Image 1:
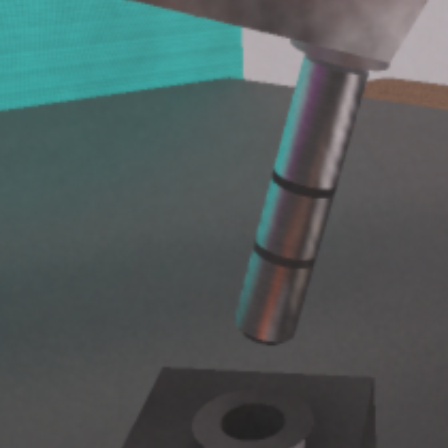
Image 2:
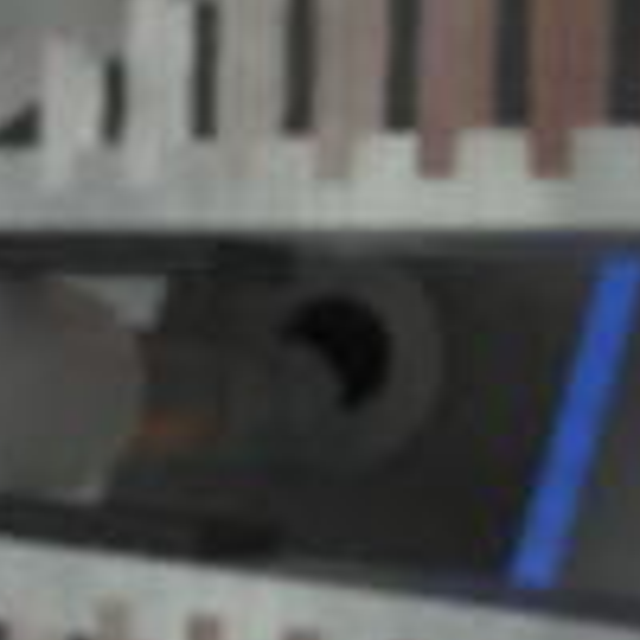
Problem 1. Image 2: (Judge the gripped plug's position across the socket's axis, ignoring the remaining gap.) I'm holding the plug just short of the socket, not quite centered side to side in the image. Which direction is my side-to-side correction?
Rightward.
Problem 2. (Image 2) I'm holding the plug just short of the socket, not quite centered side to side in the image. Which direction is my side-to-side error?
Leftward.
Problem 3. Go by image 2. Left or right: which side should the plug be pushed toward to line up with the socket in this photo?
right
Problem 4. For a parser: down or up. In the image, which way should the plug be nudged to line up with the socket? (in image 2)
up
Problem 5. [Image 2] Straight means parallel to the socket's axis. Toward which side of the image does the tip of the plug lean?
Right
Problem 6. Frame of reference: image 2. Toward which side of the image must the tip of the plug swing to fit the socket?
Left
